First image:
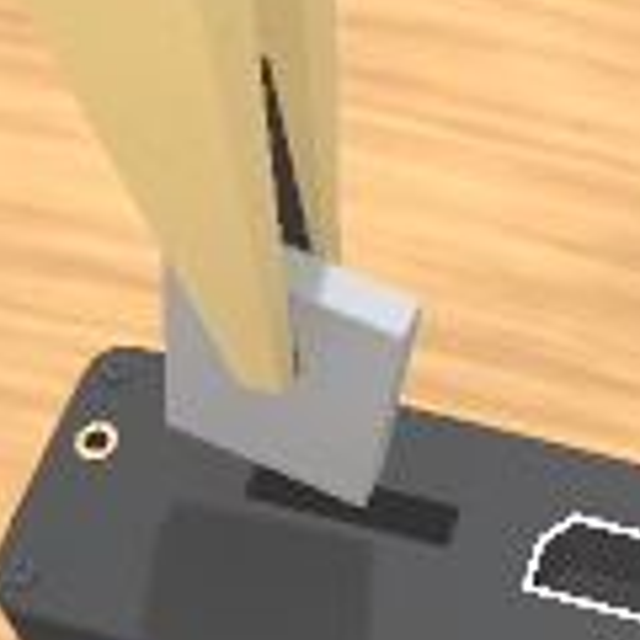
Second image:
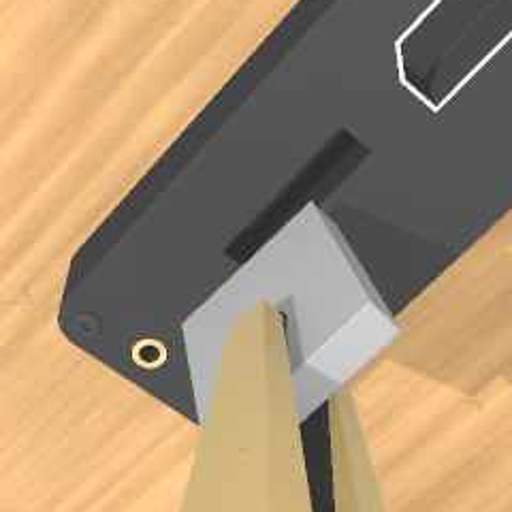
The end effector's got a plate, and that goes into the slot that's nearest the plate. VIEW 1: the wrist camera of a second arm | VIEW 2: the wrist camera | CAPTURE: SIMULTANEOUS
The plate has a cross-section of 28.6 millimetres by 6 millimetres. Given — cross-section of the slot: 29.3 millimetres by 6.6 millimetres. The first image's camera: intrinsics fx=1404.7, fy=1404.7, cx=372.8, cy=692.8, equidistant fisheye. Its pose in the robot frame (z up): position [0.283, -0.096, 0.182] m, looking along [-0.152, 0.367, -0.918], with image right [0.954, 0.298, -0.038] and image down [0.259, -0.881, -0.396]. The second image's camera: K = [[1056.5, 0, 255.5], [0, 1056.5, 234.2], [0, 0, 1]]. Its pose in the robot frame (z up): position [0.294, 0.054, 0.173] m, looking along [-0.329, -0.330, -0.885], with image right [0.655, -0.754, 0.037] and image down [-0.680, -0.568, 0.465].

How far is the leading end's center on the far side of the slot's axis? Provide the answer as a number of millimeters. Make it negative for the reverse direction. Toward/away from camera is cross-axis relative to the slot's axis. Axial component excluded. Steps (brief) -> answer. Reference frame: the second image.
The second image: leading end at (258, 274), slot at (295, 202)
The first image: leading end at (273, 448), slot at (351, 501)
Let g be the gap along the axis, d the offset away from the second image's camera, and s the offset to the right in the second image
s ≈ -7.3 mm
In the second image it looks 10.3 mm out along the axis: 0.44 g + 0.9 d + 0.04 s = 10.3
In the first image it looks 8.0 mm out along the axis: 0.52 g - 0.36 d - 0.78 s = 8.0
Solving: g = 9.4 mm, d = 7.2 mm
Final answer: 7.2
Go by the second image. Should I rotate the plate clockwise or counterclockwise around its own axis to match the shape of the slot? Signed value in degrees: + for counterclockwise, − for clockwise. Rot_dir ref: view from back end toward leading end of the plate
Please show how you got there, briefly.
Across its leading end, its midline runs from (194, 334) to (323, 212)
Matched to the slot, that would run from (201, 340) to (317, 206)
So it's rolled about 6° clockwise
Final answer: 6
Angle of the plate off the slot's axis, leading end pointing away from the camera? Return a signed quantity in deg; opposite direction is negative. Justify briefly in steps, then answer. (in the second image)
Leading end at (258, 274)
30 mm back along its center line: (290, 361)
If it were straight, that would be at (267, 386)
The difference has a component of 20.1 px towards the camera
At about 6.19 px/mm, that's 20.1 / 6.19 = 3.2 mm
Its back end leans asin(3.2 / 30) = 6° that way, so its leading end points away from the camera
Final answer: 6
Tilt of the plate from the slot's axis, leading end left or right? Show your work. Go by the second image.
Leading end at (258, 274)
30 mm back along its center line: (290, 361)
If it were straight, that would be at (267, 386)
The difference has a component of 26.4 px right
At about 7.53 px/mm, that's 26.4 / 7.53 = 3.5 mm
Its back end leans asin(3.5 / 30) = 7° that way, so its leading end points left
Final answer: Left
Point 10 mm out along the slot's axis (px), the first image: (347, 462)
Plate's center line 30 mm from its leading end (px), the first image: (287, 315)
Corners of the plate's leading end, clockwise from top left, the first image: (186, 391), (381, 473), (363, 509), (166, 424)
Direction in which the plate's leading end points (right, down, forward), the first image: [-0.11, 0.35, 0.93]
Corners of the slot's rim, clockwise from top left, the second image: (341, 126), (371, 151), (252, 273), (222, 251)
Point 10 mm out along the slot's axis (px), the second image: (300, 230)
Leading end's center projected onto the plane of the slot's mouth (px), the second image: (256, 245)
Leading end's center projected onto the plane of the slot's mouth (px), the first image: (280, 486)
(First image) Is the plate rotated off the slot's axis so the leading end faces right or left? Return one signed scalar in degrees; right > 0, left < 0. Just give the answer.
-8
